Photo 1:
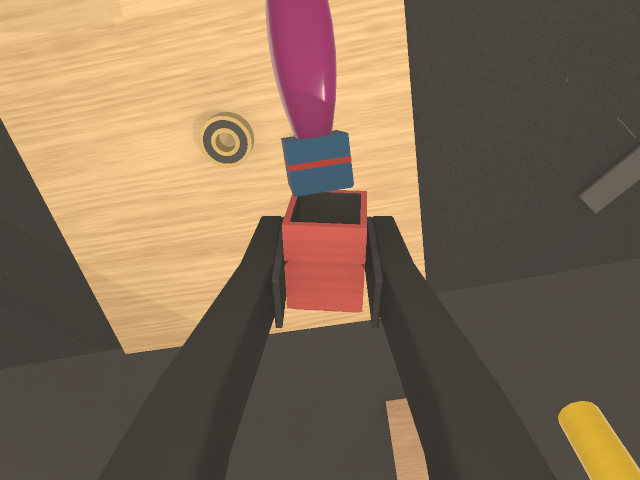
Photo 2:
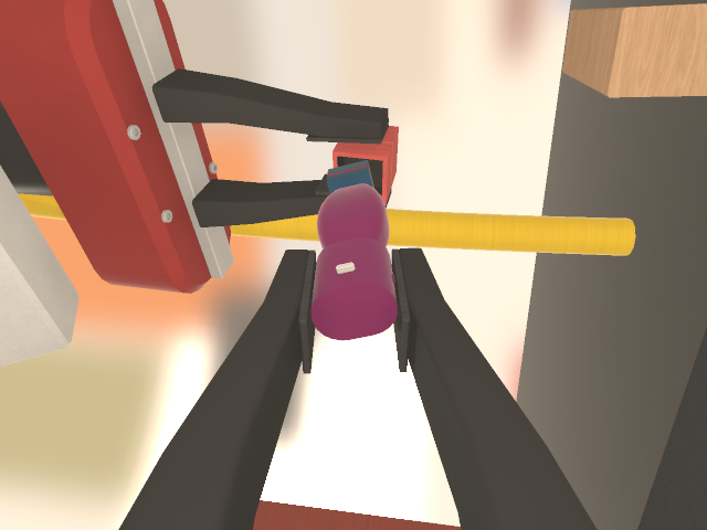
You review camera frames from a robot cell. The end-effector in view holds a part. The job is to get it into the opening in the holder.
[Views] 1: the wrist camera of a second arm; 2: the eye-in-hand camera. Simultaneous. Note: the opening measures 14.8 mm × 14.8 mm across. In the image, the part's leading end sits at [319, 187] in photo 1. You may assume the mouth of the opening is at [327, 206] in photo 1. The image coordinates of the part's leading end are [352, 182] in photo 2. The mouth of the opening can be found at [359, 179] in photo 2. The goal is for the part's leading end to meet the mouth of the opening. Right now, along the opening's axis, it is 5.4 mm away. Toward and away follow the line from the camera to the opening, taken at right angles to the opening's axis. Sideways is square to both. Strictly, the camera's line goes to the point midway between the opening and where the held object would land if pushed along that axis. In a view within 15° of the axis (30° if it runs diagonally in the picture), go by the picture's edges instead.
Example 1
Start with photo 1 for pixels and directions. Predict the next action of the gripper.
Swing the part's rear end 7° right and 14° closer to the camera, pivoting on its leading end. Roll it 15° clockwise, as seen from its rear end. Move the part 1.8 mm right and 1.0 mm farther from the camera. Then guide it straight in.

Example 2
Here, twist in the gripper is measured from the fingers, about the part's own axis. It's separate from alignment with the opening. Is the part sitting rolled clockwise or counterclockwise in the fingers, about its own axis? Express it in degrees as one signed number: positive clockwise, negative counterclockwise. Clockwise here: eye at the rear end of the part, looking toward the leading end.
-14
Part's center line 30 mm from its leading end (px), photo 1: [299, 41]
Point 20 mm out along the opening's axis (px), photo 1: [327, 120]
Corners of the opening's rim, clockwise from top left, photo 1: [299, 191], [360, 193], [359, 223], [291, 221]
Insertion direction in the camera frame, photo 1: [0.00, 0.85, 0.52]
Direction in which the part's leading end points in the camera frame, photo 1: [0.13, 0.94, 0.30]
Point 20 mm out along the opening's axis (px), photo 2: [345, 211]
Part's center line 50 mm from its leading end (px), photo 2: [353, 263]
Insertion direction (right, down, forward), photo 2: [0.21, -0.63, 0.75]
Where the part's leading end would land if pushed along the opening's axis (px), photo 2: [356, 174]
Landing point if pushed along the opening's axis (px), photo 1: [319, 208]
